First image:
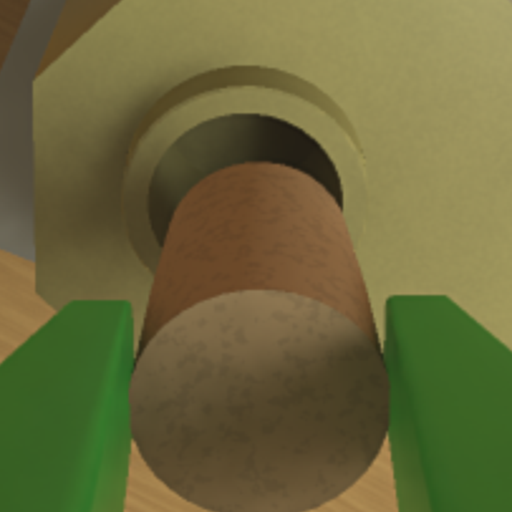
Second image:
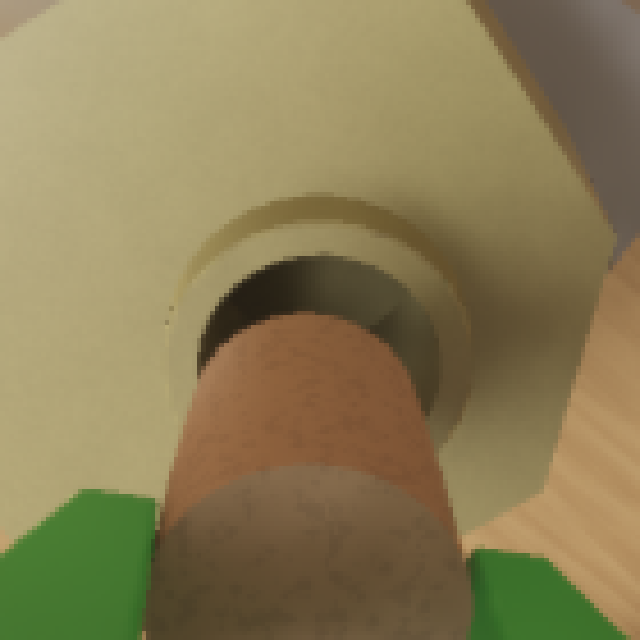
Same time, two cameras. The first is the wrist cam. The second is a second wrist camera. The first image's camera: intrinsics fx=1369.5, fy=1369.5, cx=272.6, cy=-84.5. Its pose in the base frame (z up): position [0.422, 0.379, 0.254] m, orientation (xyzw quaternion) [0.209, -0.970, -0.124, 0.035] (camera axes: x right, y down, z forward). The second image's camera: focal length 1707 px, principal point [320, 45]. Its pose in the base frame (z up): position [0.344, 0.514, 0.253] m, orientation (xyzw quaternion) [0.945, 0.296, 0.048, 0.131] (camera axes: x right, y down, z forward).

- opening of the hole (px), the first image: [245, 204]
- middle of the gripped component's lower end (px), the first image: [258, 245]
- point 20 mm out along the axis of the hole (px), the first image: [245, 286]
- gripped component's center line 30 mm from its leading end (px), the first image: [259, 400]
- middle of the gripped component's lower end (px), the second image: [304, 418]
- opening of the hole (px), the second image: [319, 368]
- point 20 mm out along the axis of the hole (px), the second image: [322, 471]
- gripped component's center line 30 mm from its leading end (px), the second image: [307, 604]
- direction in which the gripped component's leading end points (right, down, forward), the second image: [-0.02, -0.27, 0.96]
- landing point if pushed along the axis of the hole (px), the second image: [304, 366]
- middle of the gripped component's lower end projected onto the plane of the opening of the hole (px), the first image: [257, 203]

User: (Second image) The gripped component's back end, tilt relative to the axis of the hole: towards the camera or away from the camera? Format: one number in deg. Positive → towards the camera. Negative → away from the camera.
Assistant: 1

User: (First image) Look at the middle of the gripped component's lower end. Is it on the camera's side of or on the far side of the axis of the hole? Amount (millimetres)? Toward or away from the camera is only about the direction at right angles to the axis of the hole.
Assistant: 0 mm
